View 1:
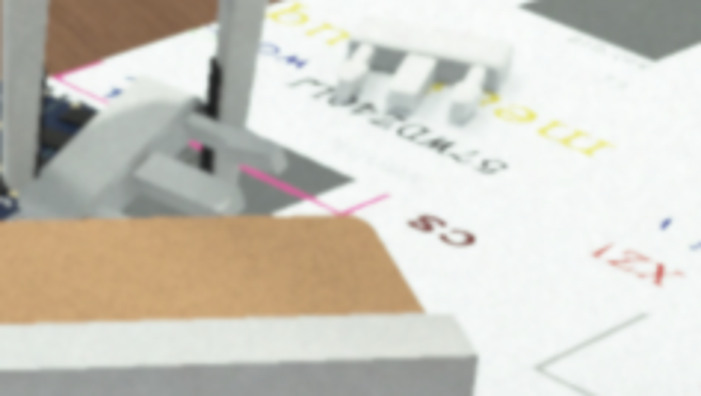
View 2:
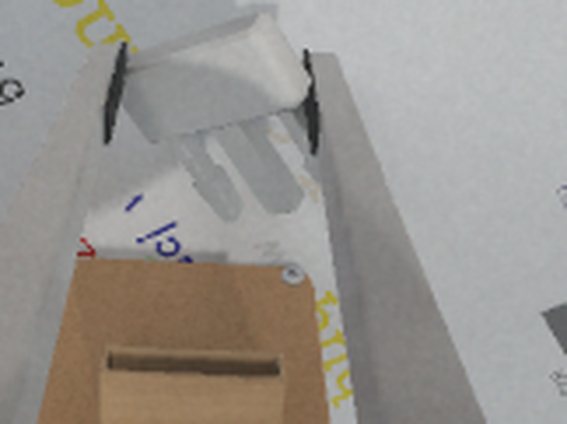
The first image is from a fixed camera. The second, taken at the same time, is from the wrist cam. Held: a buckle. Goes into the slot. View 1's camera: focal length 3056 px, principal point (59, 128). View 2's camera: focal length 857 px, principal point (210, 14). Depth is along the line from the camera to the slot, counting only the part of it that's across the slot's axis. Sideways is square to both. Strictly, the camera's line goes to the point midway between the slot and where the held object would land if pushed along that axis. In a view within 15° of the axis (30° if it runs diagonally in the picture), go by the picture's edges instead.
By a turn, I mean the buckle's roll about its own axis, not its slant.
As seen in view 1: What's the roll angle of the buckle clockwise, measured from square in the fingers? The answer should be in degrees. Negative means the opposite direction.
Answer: -29

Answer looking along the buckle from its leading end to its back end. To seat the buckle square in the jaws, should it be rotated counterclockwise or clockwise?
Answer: Clockwise
